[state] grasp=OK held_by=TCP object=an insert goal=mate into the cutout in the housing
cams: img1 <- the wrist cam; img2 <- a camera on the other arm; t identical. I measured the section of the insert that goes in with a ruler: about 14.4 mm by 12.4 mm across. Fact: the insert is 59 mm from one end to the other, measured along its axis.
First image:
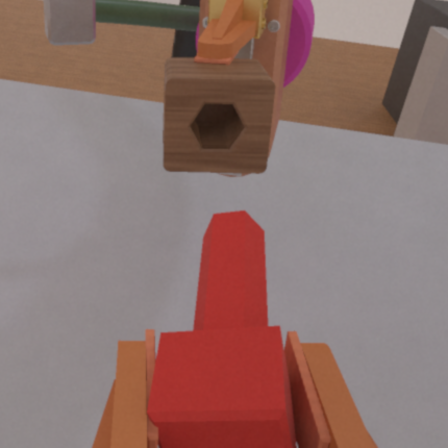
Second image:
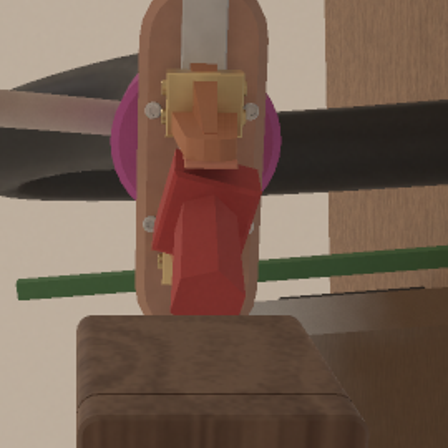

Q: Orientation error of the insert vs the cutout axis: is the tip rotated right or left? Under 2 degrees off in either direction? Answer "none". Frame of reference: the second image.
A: left
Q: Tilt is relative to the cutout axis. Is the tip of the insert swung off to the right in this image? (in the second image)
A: No.
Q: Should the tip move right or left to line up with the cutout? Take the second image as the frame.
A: left
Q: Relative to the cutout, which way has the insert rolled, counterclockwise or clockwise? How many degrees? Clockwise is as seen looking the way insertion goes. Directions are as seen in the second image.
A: counterclockwise, 14 degrees
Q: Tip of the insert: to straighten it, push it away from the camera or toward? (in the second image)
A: Toward
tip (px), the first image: (233, 233)
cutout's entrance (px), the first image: (217, 127)
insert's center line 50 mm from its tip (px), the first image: (227, 410)
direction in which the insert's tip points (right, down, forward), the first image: [0.17, -0.51, 0.84]
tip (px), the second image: (207, 304)
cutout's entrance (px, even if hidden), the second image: (186, 427)
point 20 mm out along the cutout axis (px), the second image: (171, 367)
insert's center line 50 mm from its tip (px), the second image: (205, 208)
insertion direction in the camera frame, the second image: [0.00, 0.25, -0.97]
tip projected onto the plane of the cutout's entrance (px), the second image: (257, 426)
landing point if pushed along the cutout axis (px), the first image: (215, 157)
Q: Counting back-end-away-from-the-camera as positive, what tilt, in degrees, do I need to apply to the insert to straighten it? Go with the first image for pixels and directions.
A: -5 degrees
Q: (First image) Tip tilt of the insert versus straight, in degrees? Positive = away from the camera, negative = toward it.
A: -5°
